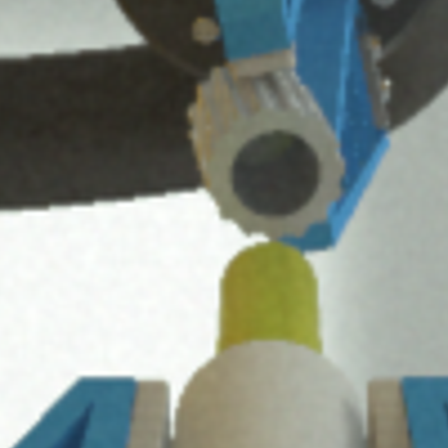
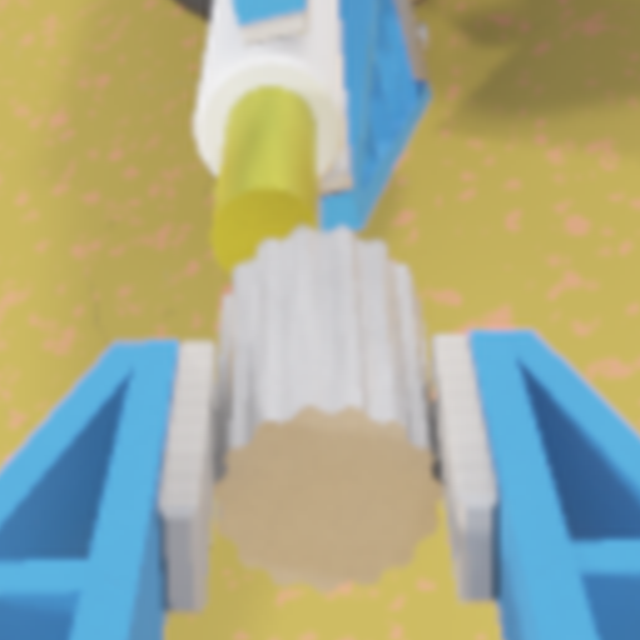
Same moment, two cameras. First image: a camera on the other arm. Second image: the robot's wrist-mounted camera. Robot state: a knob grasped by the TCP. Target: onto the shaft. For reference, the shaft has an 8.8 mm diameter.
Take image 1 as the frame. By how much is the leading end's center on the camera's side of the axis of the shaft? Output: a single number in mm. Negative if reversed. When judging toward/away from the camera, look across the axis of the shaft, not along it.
4.6

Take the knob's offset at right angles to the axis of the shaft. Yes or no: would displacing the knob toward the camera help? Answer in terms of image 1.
No

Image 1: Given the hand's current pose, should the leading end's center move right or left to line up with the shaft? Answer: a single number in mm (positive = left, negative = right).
0.7

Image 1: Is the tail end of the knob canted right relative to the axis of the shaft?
no
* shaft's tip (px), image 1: (268, 286)
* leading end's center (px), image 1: (275, 174)
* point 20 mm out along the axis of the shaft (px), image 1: (268, 206)
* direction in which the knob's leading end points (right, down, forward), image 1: [0.13, 0.24, -0.96]
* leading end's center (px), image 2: (321, 312)
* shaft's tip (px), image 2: (265, 238)
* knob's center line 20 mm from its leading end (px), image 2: (328, 500)
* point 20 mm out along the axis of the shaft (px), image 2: (260, 356)
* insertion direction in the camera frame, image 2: [-0.03, -0.27, 0.96]
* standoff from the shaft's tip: 17.0 mm
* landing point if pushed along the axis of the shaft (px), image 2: (319, 217)
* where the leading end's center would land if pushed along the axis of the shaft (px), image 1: (276, 239)
